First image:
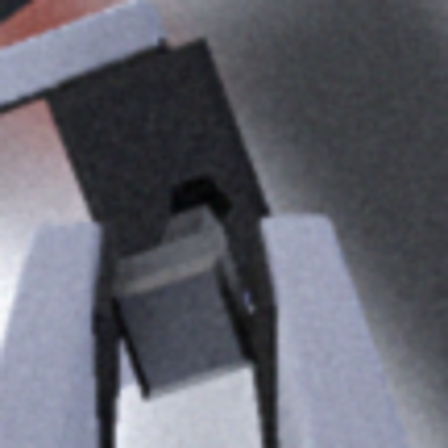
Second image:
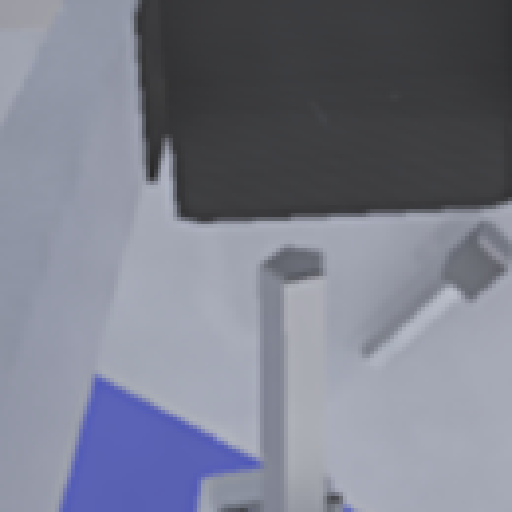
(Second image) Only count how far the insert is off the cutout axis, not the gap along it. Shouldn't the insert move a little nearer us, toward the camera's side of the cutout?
No

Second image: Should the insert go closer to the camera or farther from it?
Farther

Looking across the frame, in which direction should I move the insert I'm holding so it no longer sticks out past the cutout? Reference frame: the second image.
To the right.

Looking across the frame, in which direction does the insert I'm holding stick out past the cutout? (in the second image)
To the left.

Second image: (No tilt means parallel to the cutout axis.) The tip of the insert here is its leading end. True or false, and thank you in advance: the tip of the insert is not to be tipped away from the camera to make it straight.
True

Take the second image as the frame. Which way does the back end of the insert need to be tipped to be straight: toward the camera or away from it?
The back end needs to be tipped away from the camera.

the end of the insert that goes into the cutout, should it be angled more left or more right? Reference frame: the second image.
left

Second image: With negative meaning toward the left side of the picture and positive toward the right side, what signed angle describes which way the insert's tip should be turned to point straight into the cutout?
-2°
